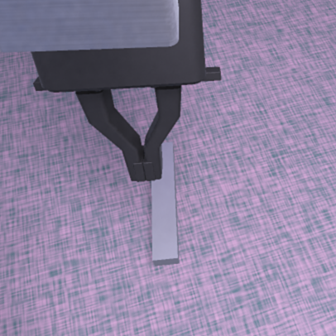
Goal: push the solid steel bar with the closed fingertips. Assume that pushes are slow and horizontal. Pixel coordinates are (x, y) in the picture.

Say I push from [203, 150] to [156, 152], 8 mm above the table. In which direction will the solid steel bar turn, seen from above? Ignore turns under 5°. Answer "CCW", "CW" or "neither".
CCW
